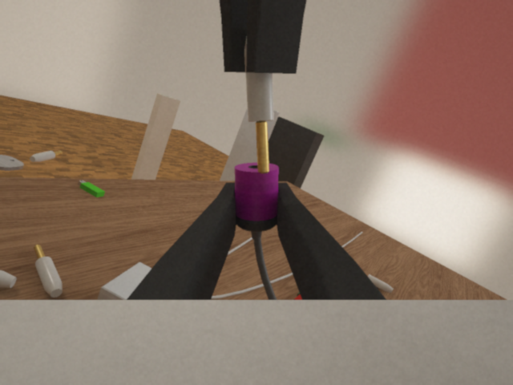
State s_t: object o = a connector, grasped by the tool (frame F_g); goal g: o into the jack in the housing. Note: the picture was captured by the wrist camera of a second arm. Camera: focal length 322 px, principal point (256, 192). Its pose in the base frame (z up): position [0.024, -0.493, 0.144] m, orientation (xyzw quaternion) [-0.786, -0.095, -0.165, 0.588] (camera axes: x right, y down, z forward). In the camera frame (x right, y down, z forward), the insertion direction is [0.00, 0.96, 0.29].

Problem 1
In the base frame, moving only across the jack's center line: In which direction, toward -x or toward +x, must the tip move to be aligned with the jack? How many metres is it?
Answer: -x, 0.0018 m
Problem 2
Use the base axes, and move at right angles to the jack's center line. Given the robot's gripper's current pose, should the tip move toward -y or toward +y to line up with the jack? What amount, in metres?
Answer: +y, 0.0116 m
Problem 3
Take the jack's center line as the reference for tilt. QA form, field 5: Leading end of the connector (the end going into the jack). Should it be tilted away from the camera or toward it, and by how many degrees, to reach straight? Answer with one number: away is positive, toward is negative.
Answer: 7°
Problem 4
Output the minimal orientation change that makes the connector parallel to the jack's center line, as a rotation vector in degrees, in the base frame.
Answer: [6, 3, 3]
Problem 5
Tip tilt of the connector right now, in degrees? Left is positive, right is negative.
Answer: -3°
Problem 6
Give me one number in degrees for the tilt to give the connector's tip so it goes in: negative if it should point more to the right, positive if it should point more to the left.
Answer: +3°
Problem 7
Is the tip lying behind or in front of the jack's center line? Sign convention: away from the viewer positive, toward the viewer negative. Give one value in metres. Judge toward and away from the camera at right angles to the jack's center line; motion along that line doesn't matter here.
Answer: -0.0115
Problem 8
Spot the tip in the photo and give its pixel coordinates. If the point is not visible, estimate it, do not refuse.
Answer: (263, 173)
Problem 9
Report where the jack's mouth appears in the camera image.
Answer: (256, 166)
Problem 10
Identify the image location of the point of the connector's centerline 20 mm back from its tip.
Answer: (260, 114)
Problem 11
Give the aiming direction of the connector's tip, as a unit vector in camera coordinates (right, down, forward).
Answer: [0.05, 0.98, 0.18]
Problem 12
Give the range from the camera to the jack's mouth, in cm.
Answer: 12.5 cm
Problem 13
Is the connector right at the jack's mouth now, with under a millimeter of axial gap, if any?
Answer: Yes
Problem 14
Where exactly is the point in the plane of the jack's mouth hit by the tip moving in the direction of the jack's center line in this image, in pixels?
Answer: (263, 173)
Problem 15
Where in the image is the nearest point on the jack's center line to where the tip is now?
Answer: (256, 166)
